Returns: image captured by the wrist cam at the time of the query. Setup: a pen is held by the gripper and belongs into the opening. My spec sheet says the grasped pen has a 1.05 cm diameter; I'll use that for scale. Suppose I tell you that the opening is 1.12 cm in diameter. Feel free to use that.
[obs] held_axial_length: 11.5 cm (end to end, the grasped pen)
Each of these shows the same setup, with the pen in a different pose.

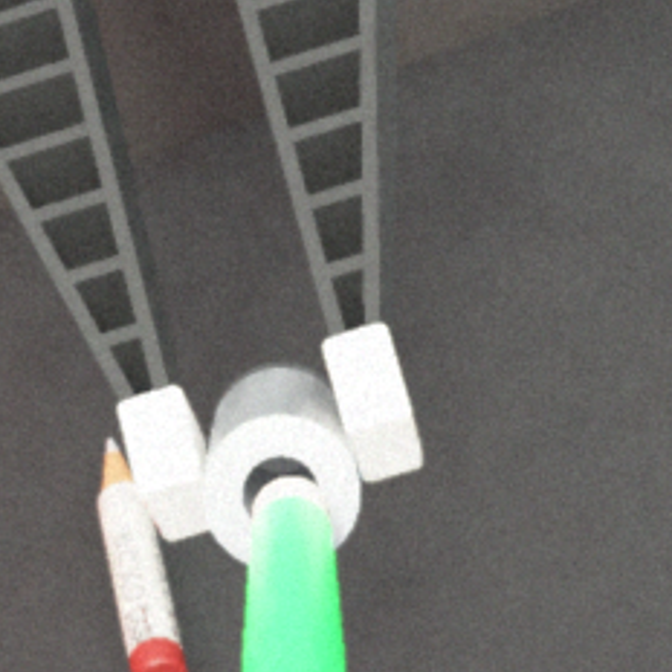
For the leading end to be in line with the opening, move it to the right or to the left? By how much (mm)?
left, 1.4 mm

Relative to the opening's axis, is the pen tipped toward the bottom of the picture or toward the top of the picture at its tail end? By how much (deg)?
down, 0.3°

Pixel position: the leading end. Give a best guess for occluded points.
(291, 514)

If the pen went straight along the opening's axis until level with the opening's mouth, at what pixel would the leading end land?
(291, 495)

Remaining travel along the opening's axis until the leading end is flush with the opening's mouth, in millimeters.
Hard to tell from nearly end-on: probably 3 to 33 mm. A look from the side would help.

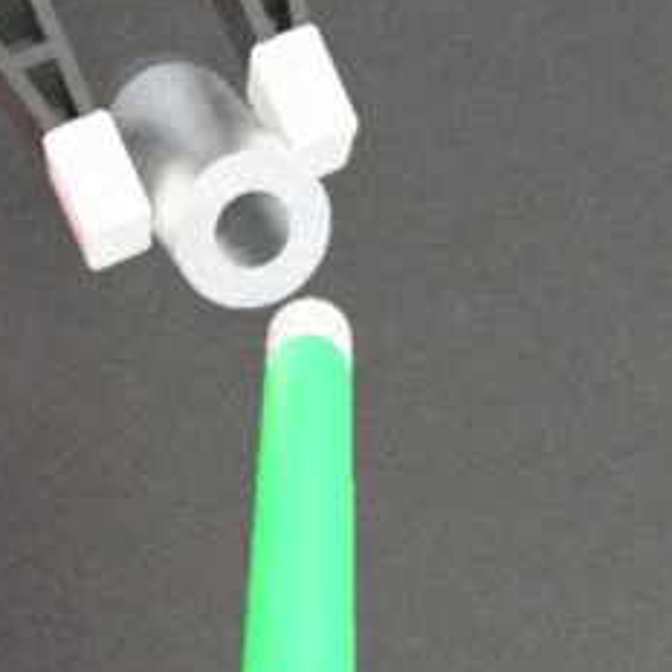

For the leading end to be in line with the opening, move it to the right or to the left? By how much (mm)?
left, 0.2 mm

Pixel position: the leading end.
(309, 335)

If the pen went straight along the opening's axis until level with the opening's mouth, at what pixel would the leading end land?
(254, 268)

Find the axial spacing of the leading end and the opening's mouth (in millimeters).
24.4 mm

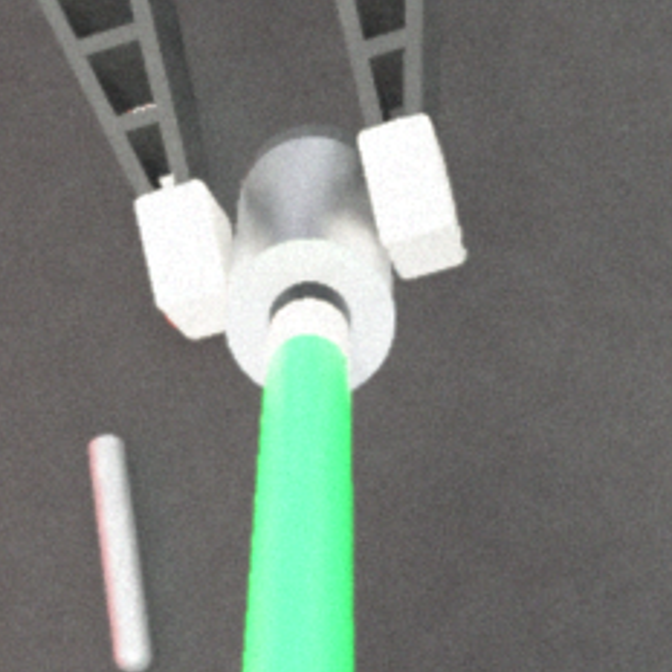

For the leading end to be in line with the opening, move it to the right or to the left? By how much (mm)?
0.0 mm

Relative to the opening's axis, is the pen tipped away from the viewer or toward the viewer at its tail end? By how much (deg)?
0.0°

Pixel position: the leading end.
(309, 335)

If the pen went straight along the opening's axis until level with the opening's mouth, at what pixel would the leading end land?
(309, 321)

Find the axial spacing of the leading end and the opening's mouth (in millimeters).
4.7 mm

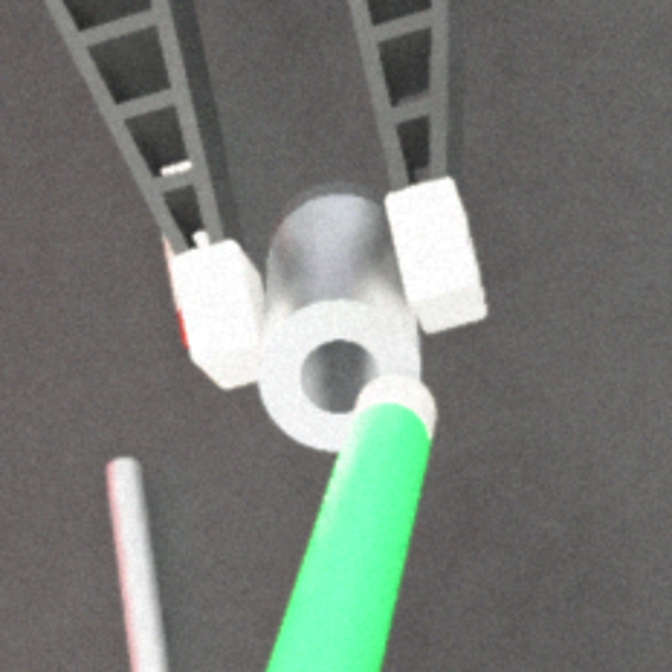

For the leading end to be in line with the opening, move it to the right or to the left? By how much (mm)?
left, 7.5 mm

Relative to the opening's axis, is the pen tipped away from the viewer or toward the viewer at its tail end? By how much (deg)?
toward, 6.2°

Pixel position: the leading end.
(396, 411)

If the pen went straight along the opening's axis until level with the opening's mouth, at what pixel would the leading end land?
(394, 371)

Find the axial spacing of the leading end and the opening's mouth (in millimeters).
12.8 mm

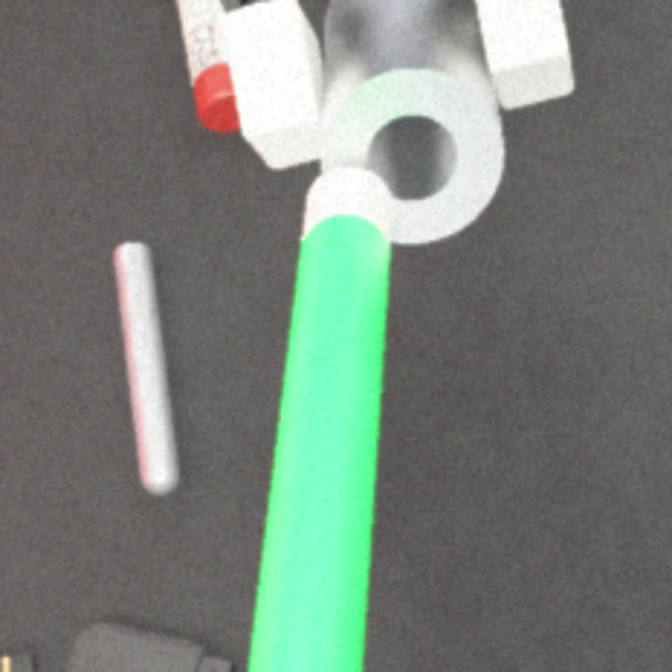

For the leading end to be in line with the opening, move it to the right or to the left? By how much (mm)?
right, 7.7 mm

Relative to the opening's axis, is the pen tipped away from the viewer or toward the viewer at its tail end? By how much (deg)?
away, 4.7°

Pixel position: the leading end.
(350, 202)

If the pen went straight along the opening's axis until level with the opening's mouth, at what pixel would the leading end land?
(350, 200)

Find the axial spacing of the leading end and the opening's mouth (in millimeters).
0.6 mm

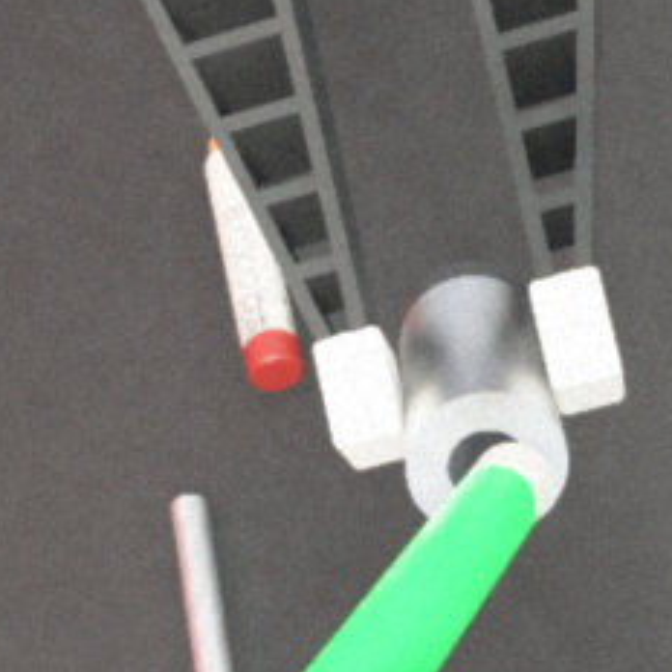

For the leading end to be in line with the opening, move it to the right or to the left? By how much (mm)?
left, 3.3 mm

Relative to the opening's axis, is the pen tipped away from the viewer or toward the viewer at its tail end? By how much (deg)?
toward, 13.8°

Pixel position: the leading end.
(514, 480)

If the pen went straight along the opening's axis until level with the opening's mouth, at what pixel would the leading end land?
(508, 441)

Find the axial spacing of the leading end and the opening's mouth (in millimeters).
11.5 mm

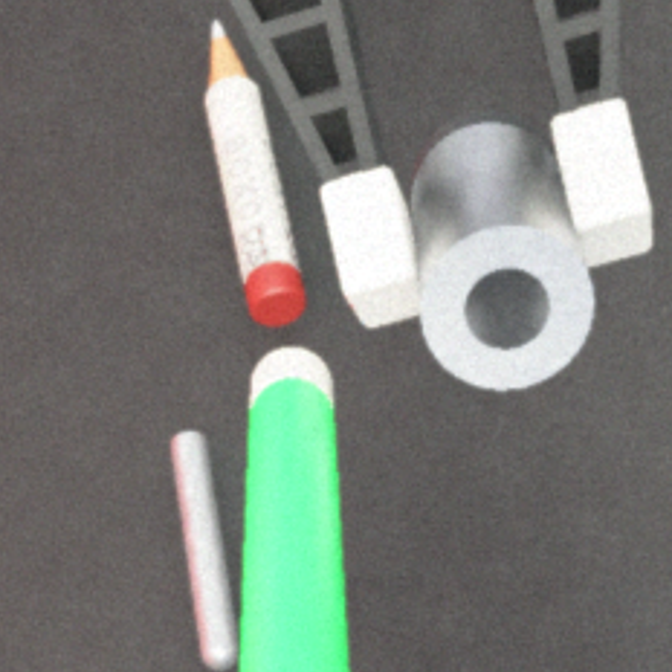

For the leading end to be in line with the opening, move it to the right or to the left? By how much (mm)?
right, 28.5 mm

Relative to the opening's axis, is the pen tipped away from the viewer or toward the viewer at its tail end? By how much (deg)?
toward, 3.8°

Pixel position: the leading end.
(291, 384)

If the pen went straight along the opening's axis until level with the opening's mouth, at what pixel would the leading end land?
(291, 378)

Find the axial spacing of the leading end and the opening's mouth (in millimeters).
1.8 mm

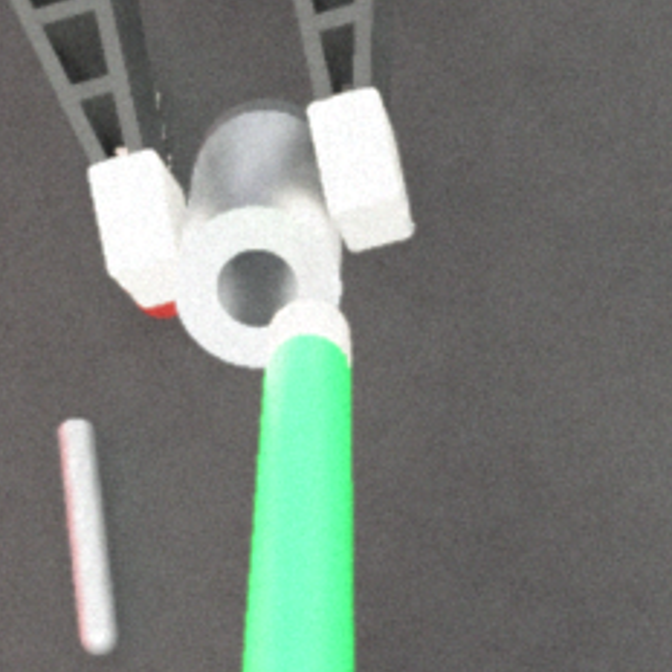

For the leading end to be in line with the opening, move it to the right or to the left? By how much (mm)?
left, 7.2 mm

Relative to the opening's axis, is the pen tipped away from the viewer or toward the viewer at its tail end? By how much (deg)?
away, 0.1°

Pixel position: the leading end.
(309, 335)

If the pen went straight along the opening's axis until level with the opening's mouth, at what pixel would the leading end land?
(310, 302)

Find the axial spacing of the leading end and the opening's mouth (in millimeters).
11.6 mm
